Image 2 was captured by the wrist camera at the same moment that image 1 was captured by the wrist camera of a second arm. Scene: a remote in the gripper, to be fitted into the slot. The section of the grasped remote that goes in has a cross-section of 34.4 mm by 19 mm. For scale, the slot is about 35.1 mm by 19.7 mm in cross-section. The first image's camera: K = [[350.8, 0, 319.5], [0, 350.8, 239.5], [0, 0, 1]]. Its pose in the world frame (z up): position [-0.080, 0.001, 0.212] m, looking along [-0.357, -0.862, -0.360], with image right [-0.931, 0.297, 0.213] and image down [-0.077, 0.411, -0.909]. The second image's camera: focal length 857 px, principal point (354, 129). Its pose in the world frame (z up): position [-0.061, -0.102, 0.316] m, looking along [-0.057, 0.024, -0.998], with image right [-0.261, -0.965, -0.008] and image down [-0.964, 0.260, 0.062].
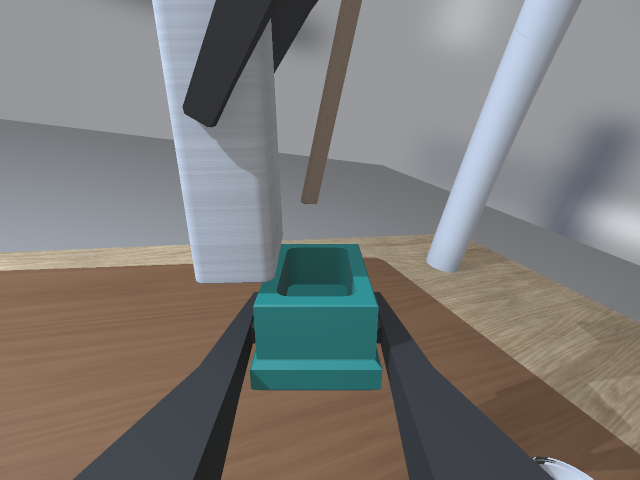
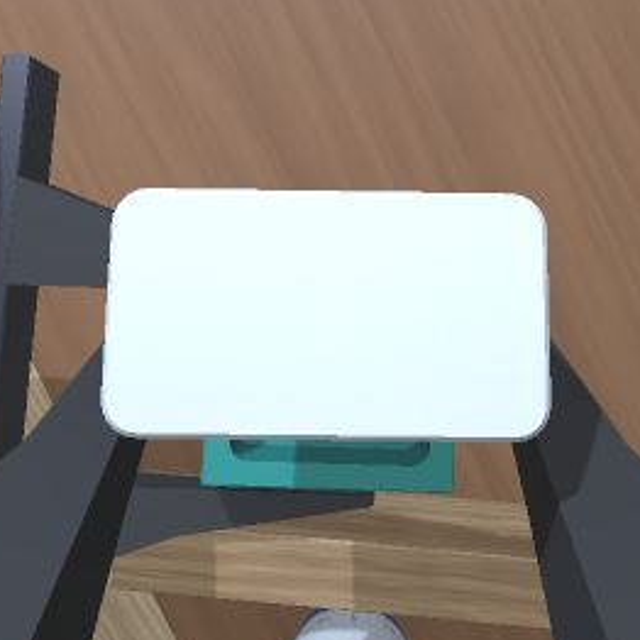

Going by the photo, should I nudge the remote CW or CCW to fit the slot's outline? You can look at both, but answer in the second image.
Nudge it 2° CW.
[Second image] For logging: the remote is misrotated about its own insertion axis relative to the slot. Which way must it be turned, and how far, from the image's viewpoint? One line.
clockwise 2 degrees
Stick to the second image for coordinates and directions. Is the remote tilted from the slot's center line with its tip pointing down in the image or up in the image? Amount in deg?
down, 1°
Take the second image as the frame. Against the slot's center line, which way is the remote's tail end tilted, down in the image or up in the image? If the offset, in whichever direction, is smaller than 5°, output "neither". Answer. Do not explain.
neither
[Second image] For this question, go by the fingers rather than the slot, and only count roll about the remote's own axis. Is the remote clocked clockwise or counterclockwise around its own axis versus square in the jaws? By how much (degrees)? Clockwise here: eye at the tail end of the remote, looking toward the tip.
0°
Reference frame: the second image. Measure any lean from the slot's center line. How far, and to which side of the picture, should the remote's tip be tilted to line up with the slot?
3° to the left
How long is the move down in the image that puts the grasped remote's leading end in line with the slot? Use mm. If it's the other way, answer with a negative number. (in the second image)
20.0
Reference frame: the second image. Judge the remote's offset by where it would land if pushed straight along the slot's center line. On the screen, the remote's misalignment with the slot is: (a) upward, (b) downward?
(a) upward
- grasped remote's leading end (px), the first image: (245, 255)
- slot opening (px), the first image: (316, 267)
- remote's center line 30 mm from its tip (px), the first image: (235, 145)
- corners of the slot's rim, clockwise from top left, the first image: (287, 247), (346, 247), (357, 296), (274, 296)
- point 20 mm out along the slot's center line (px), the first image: (316, 199)
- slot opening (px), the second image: (332, 405)
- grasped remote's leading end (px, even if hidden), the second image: (335, 290)
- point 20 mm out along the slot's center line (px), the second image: (337, 427)
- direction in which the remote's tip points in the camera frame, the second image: [-0.02, 0.17, 0.99]
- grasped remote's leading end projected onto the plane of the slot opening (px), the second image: (334, 289)
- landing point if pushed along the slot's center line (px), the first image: (246, 268)
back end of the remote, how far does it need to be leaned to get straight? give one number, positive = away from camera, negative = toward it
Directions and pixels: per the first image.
+3°
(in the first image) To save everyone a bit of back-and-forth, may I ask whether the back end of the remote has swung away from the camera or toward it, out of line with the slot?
Toward
